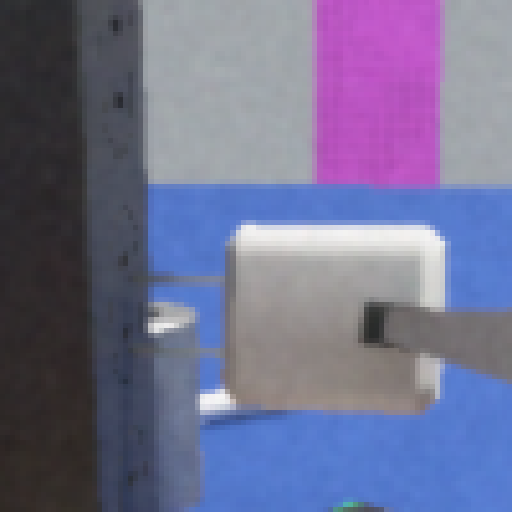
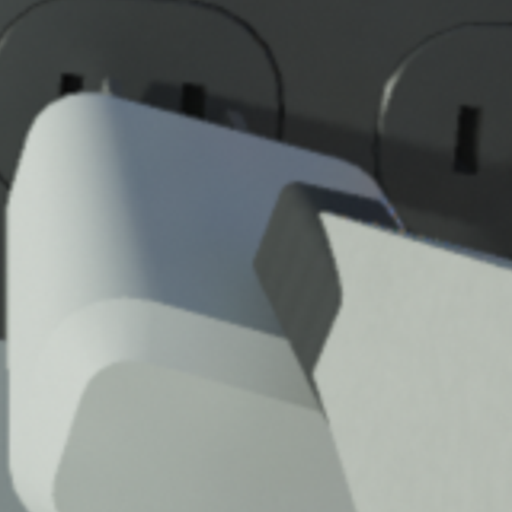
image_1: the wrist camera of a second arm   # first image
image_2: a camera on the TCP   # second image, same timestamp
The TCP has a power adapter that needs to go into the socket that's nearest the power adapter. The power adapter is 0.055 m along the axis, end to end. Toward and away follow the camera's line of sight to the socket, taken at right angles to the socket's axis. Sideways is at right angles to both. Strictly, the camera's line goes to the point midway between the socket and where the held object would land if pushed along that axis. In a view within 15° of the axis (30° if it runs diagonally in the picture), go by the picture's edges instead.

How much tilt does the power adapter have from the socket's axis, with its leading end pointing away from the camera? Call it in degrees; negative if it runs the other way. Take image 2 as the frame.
-5
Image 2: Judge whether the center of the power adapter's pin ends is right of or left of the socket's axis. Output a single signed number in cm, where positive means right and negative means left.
+0.3
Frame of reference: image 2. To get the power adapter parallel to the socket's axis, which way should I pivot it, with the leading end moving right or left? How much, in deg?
left, 2 degrees
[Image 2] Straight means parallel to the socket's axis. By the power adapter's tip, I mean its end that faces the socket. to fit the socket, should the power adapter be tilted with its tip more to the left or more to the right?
left
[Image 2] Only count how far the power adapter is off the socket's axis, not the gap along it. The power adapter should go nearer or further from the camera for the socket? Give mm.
Nearer, 1 mm.
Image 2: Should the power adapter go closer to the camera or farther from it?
Closer
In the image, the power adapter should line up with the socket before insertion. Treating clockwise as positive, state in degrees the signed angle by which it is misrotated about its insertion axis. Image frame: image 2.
+12°
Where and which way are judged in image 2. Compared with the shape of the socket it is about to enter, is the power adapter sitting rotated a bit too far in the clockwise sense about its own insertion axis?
Yes
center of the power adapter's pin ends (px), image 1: (134, 314)
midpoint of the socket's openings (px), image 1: (125, 296)
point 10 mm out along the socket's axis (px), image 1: (180, 297)
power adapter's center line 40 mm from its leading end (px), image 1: (355, 320)
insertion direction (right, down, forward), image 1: [-0.98, -0.02, 0.17]
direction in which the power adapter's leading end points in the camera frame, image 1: [-0.96, -0.05, 0.26]
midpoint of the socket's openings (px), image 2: (130, 112)
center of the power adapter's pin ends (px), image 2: (163, 120)
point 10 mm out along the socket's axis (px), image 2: (142, 144)
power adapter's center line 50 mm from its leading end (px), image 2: (267, 446)
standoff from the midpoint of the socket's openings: 0.2 cm
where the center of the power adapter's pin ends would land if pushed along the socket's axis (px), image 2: (161, 115)
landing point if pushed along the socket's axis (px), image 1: (125, 314)
